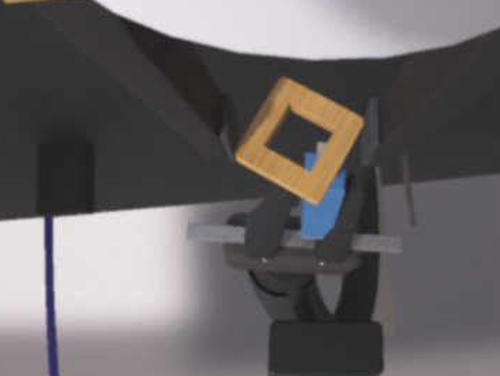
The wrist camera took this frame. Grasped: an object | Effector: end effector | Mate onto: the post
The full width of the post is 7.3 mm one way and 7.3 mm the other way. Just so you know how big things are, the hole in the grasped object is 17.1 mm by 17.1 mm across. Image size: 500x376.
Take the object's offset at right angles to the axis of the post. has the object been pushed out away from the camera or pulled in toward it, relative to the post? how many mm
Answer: pushed out away from the camera, 1 mm
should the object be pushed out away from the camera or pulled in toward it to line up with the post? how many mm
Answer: pulled in toward the camera, 1 mm
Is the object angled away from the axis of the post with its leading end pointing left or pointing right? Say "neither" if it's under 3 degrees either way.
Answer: neither
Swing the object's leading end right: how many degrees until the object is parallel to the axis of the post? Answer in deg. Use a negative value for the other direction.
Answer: 1
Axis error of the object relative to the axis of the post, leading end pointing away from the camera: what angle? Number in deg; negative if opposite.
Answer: 4
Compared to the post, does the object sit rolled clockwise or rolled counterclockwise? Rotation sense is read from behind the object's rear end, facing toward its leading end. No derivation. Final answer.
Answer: clockwise
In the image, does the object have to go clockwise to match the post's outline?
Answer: No.
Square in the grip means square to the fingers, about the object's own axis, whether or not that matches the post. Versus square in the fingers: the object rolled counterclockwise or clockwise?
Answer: clockwise
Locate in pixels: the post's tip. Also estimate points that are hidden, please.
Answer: (328, 152)
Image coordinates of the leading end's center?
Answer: (299, 143)
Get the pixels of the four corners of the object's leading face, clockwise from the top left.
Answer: (282, 83), (363, 126), (317, 206), (234, 159)
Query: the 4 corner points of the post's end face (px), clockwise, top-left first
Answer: (317, 142), (339, 143), (339, 163), (317, 163)
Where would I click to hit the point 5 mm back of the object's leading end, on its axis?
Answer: (300, 138)
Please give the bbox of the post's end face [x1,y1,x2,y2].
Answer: [317, 142, 339, 163]
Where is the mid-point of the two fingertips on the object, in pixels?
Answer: (299, 142)
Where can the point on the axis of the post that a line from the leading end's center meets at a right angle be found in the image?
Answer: (329, 150)
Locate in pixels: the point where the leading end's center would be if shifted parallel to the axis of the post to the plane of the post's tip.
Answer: (299, 145)
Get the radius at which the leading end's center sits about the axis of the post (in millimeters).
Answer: 10 mm
